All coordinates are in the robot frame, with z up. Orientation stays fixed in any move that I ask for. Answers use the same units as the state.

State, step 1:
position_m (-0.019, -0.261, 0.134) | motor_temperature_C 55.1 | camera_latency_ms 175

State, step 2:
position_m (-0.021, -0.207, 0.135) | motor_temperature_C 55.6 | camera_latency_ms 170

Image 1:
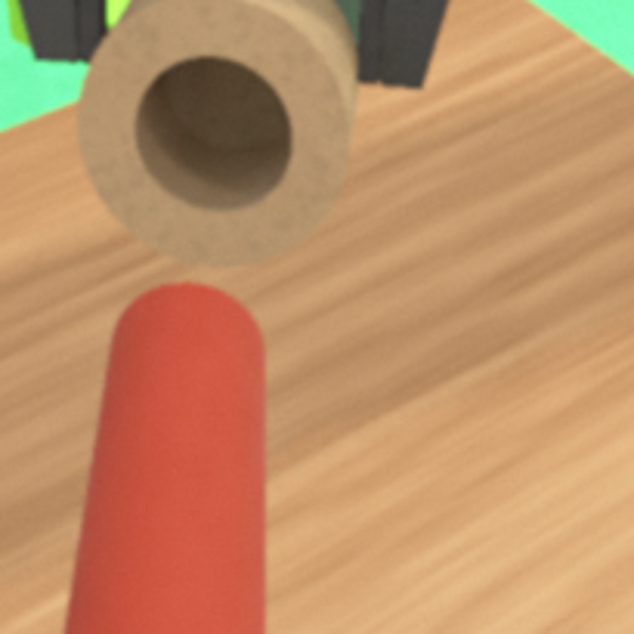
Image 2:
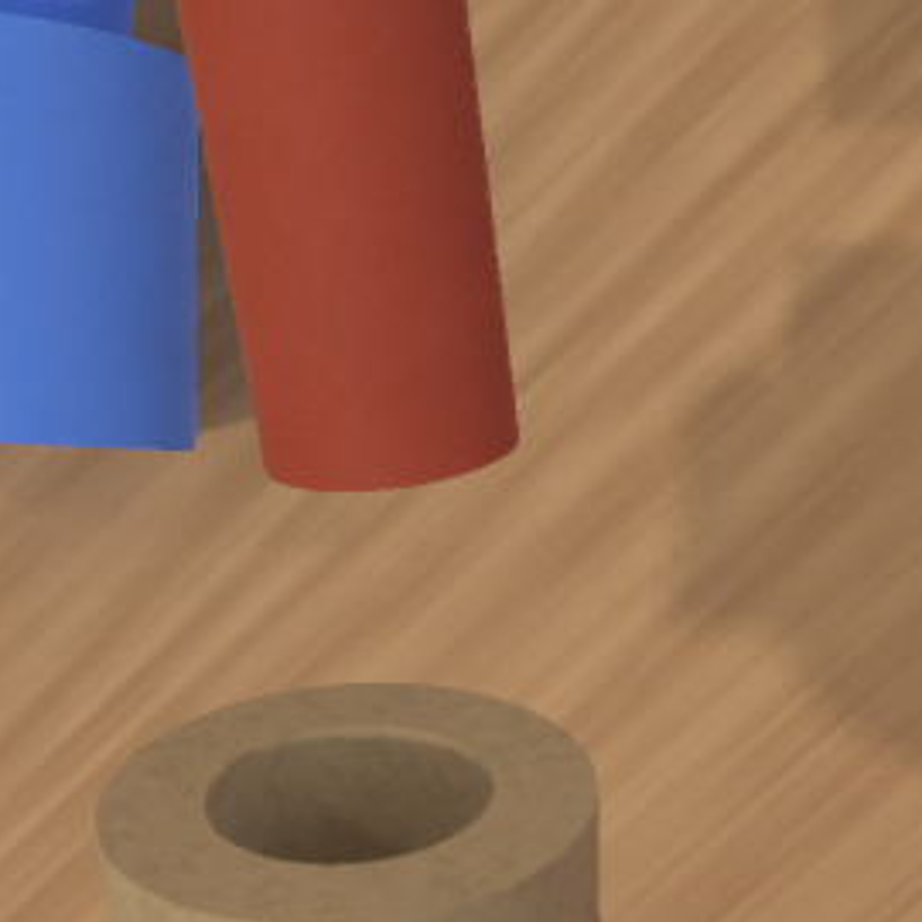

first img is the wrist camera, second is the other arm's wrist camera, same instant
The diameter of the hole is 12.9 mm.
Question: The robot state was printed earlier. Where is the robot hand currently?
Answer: (-0.021, -0.207, 0.135)
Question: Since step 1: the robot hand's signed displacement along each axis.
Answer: (-0.002, 0.054, 0.001)
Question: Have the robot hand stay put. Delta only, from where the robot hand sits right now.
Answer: (0.000, 0.000, 0.000)
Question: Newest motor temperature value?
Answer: 55.6 C
